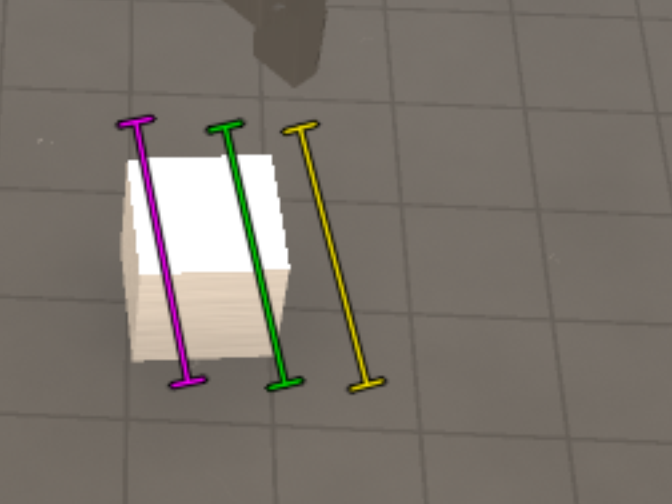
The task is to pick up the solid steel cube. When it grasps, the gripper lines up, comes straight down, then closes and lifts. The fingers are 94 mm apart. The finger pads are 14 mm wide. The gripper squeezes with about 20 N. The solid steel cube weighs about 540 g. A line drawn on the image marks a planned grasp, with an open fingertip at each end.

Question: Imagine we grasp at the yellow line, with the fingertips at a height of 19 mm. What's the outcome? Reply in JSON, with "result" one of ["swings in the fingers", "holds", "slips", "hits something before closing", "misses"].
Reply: {"result": "misses"}
